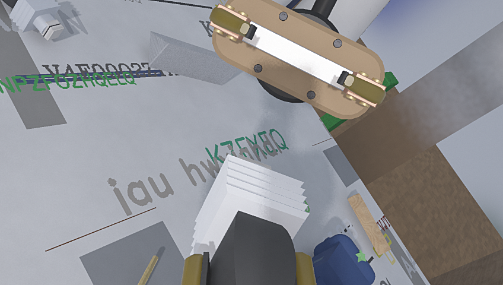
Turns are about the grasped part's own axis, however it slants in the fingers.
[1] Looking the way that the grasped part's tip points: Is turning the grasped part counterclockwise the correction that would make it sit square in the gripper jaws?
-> Yes
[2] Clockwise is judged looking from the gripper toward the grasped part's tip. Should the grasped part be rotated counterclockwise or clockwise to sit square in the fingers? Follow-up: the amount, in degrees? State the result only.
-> Counterclockwise, 24.5°
